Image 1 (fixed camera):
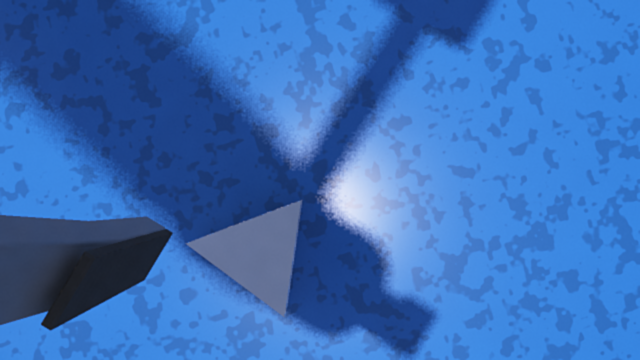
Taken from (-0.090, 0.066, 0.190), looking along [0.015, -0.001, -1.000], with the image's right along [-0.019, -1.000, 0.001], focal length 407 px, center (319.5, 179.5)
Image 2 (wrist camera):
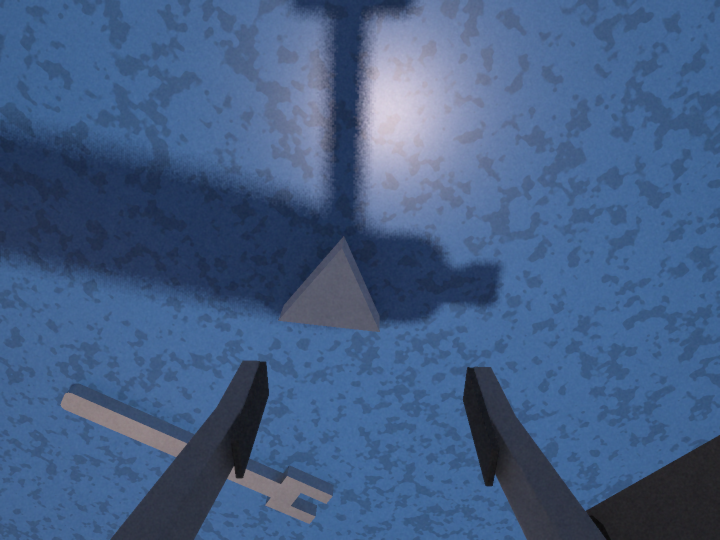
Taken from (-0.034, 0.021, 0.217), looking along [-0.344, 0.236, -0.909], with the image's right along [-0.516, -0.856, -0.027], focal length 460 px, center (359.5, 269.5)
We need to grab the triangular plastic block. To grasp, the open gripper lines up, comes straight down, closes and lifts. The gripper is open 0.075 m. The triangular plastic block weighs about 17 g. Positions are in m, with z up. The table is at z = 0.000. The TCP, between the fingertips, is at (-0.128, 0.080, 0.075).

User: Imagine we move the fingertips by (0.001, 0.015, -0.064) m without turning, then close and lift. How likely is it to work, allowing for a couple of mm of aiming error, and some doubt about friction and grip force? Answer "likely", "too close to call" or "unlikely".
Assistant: likely

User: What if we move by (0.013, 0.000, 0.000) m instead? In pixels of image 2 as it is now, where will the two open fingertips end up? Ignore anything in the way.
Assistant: (248, 353) and (449, 359)

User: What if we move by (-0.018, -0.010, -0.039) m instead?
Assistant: (325, 343) and (486, 348)

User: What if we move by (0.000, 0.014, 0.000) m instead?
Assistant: (239, 392) and (432, 397)

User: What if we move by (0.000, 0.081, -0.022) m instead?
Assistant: (137, 418) and (297, 423)
